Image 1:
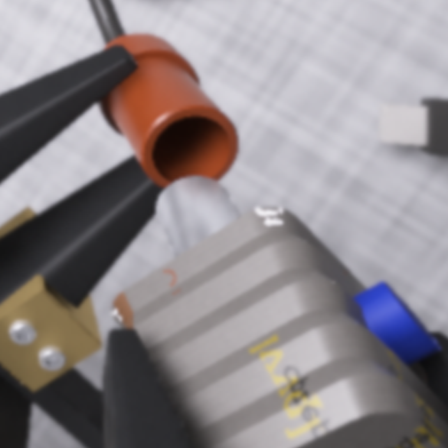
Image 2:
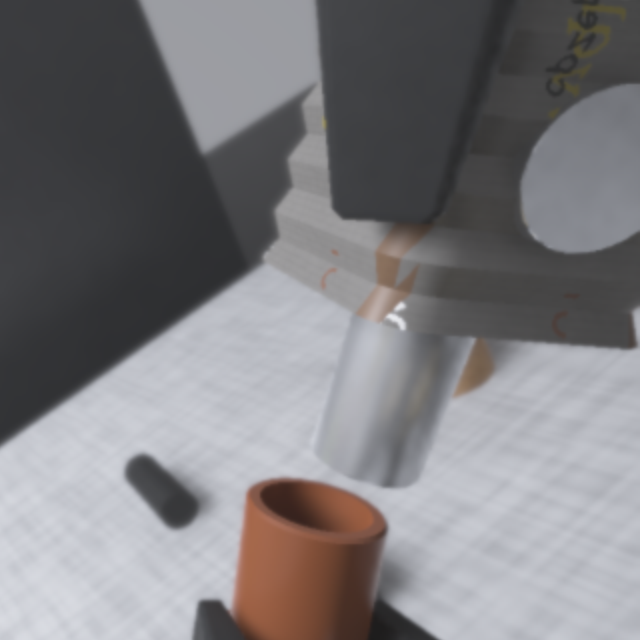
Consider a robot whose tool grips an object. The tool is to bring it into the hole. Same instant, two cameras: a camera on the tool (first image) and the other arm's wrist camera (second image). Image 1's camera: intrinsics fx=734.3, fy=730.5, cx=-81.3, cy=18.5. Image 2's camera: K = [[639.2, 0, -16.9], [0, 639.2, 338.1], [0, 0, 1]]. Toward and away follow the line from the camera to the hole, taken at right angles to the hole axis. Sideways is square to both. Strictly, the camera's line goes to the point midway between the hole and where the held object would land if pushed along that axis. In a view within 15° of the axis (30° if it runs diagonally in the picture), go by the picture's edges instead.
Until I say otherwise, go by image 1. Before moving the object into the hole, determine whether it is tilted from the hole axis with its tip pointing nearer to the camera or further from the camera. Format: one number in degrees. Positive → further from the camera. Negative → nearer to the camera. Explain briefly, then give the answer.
Tip at (192, 203)
30 mm back along its center line: (280, 391)
If it were straight, that would be at (296, 363)
The difference has a component of 20.2 px further from the camera
At about 7.51 px/mm, that's 20.2 / 7.51 = 2.7 mm
Its back end leans asin(2.7 / 30) = 5° that way, so its tip points nearer to the camera
Answer: -5
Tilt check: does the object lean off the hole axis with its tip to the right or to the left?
Right
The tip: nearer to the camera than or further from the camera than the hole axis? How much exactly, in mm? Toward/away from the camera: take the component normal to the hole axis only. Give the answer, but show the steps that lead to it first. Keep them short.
Image 1: tip at (192, 203), hole at (190, 150)
Image 2: tip at (362, 461), hole at (314, 505)
Let g be the gap along the axis, d the offset away from image 1's camera, and s the offset to the right in image 1
s ≈ -4.2 mm
In image 1 it looks 6.1 mm out along the axis: 0.57 g + 0.82 d + 0.03 s = 6.1
In image 2 it looks 5.6 mm out along the axis: 0.9 g + 0.17 d + 0.39 s = 5.6
Solving: g = 7.6 mm, d = 2.3 mm
Answer: 2.3 mm further
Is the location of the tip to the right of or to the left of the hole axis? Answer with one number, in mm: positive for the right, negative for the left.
-4.2
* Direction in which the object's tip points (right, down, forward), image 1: [0.02, -0.44, 0.90]
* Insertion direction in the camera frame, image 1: [-0.01, -0.31, 0.95]
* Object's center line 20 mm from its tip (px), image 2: (426, 281)
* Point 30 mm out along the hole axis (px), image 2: (356, 245)
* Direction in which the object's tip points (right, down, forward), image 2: [-0.09, 0.93, 0.36]
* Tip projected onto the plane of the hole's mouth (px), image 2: (351, 526)
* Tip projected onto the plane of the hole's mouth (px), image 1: (173, 176)
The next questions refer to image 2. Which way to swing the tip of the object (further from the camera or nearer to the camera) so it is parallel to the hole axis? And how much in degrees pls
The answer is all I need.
3 degrees nearer
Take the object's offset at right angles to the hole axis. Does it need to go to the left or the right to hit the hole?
left
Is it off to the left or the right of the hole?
right
